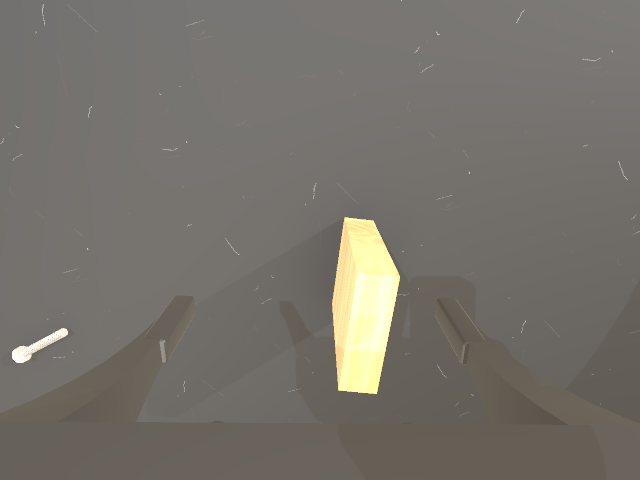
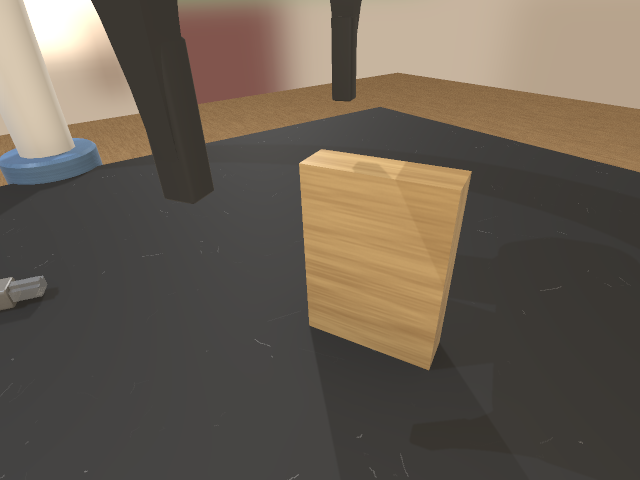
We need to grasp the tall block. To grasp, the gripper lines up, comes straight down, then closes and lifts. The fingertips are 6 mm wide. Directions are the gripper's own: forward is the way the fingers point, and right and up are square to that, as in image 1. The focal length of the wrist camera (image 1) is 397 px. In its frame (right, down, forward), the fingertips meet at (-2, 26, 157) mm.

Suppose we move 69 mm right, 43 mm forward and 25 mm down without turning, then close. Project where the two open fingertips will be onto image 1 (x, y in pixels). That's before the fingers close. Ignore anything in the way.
(357, 308) and (539, 310)

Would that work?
No.

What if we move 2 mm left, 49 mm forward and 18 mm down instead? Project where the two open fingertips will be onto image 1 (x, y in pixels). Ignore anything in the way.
(221, 290) and (401, 292)

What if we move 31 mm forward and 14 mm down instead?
(216, 300) and (414, 302)

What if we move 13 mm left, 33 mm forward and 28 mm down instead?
(193, 323) and (384, 324)

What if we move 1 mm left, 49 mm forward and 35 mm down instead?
(225, 318) and (400, 320)
